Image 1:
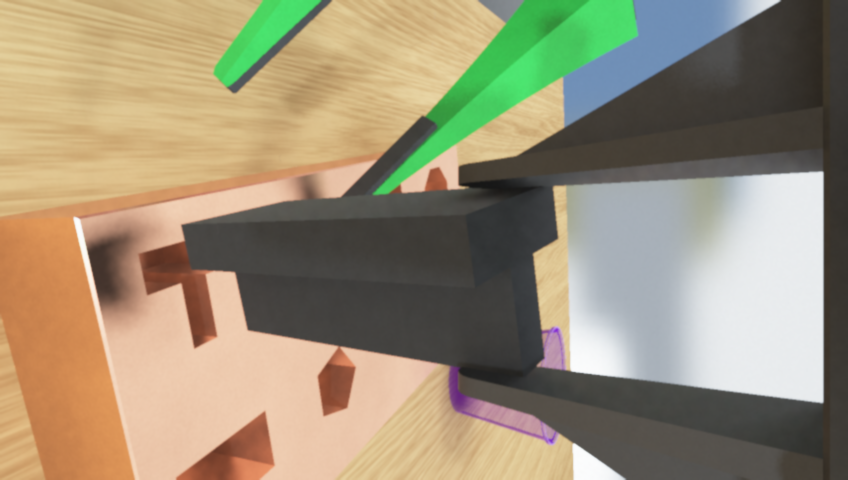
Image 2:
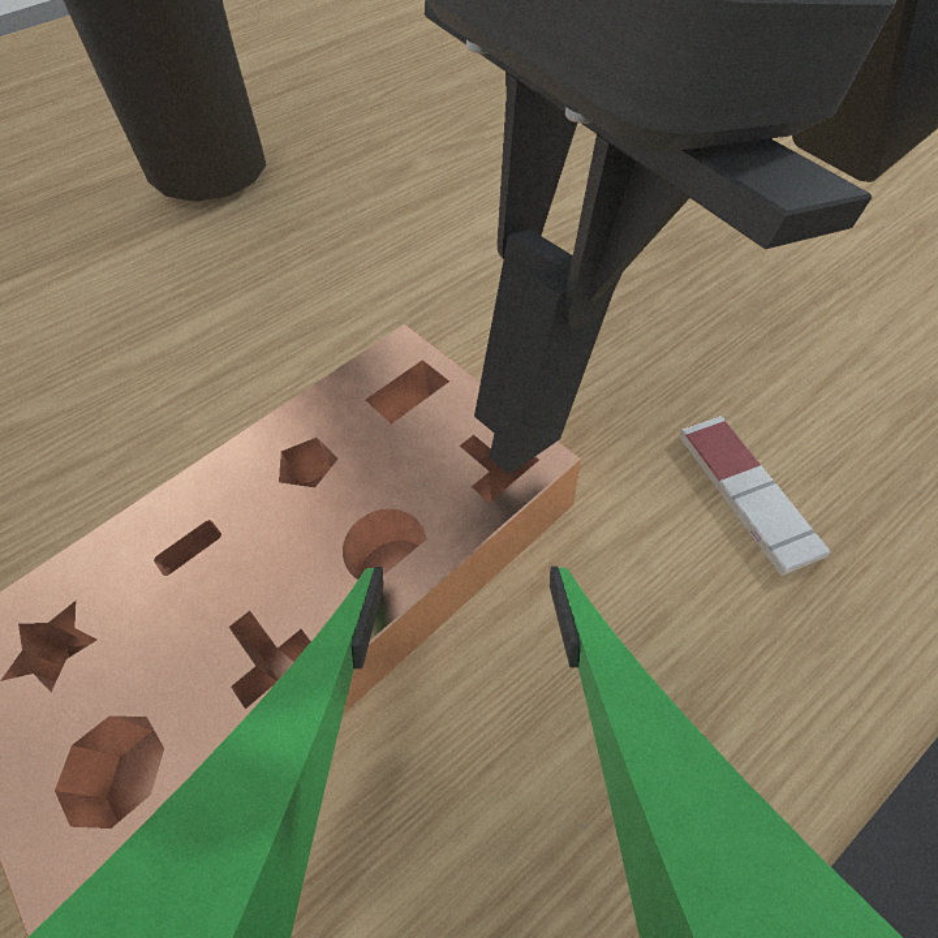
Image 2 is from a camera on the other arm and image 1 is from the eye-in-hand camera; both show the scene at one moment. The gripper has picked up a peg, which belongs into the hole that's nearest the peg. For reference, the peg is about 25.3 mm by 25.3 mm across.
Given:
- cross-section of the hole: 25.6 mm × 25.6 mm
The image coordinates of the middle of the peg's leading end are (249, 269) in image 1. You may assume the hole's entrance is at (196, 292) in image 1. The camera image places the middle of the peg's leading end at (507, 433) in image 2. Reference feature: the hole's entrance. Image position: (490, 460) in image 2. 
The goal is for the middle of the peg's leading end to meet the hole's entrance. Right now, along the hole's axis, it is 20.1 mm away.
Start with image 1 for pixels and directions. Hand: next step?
Swing the peg's tail end 13° away from the camera, pivoting on its tip. Shift the peg 6 mm down in the image and 5 mm away from the camera. Then push it straight in.
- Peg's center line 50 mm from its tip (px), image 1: (436, 279)
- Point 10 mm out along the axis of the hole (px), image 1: (228, 294)
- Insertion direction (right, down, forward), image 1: [-0.91, 0.00, 0.42]
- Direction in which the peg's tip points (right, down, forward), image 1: [-0.79, 0.00, 0.61]
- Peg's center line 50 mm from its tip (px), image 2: (540, 306)
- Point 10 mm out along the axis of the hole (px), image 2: (489, 444)
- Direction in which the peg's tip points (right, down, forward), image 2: [-0.13, 0.64, 0.76]
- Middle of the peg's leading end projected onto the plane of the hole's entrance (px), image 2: (508, 467)
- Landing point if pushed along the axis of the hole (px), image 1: (182, 267)
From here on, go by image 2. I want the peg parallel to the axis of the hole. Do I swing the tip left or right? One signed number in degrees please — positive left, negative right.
-11
